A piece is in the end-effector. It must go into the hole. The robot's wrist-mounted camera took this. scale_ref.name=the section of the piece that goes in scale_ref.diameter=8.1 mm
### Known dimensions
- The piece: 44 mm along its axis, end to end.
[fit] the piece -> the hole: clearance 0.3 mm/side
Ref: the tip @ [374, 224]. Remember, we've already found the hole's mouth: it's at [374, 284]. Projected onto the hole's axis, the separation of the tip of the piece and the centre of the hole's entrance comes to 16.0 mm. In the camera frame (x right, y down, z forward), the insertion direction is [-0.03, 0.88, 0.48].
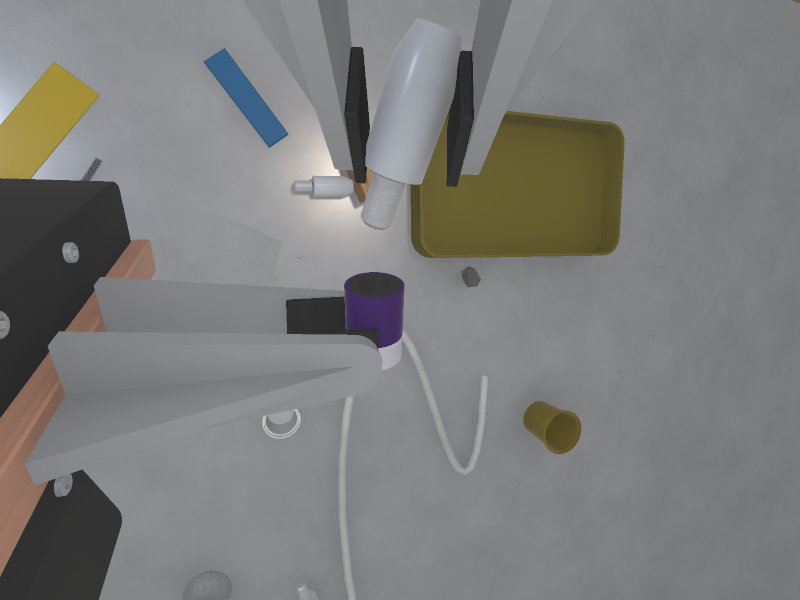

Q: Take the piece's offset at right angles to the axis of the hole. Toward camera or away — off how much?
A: 1.7 mm away from the camera.
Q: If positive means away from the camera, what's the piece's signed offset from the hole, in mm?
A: +1.7 mm
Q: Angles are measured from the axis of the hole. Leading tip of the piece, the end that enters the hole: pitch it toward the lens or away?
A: Toward the lens
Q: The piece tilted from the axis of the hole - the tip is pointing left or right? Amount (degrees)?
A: 17.2° left
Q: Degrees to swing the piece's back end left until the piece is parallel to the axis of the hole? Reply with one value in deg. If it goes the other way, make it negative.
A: 17.2
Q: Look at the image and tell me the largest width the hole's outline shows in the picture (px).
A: 32
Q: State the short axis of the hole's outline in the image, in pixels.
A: 14
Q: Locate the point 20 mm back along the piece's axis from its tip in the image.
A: [400, 145]
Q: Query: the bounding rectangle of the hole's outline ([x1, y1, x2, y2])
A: [358, 277, 390, 292]
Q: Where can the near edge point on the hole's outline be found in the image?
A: [374, 292]
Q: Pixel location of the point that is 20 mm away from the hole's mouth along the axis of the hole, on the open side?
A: [374, 211]
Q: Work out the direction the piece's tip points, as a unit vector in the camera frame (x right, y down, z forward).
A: [-0.33, 0.82, 0.48]
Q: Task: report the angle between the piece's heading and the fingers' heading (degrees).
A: 45.2
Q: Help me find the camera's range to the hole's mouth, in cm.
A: 10.9 cm
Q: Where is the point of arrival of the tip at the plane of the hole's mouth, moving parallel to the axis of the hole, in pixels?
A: [374, 281]
